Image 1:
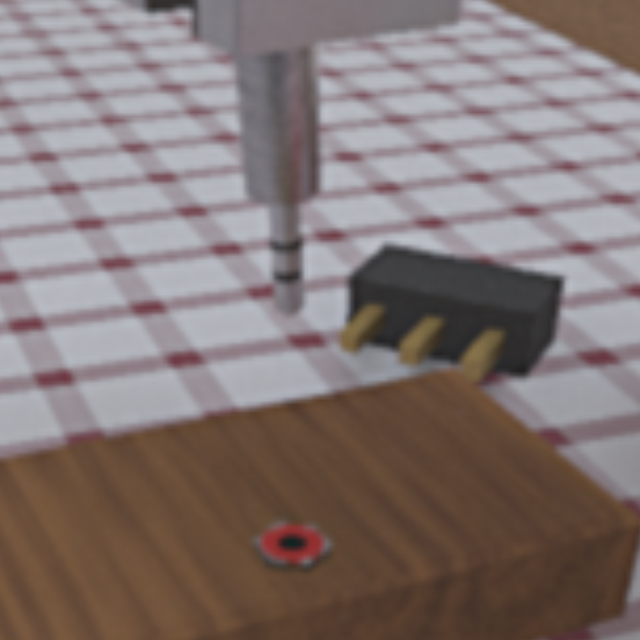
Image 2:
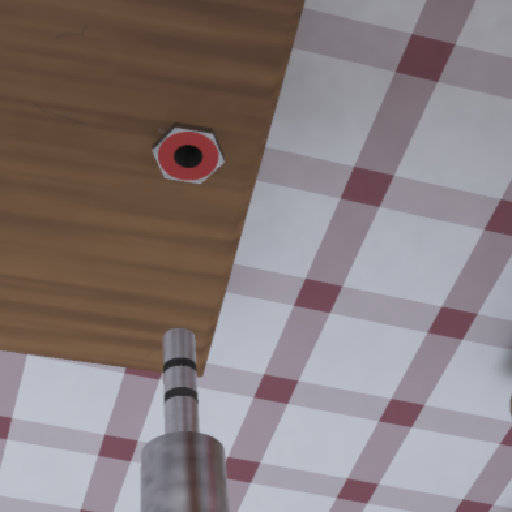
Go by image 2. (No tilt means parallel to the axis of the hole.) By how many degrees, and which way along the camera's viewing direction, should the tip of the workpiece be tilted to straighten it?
7° away from the camera

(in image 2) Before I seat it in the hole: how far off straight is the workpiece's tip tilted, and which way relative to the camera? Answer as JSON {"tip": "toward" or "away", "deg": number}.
{"tip": "toward", "deg": 7}

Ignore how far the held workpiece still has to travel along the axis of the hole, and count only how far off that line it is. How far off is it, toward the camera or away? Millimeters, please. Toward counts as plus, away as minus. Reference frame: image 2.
-1.1 mm

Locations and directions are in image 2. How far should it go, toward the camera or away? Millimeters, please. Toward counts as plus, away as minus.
+1.1 mm

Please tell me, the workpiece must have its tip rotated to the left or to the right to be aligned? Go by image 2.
To the right.

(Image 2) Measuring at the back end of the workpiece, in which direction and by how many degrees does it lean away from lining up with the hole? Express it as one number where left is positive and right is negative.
-4°
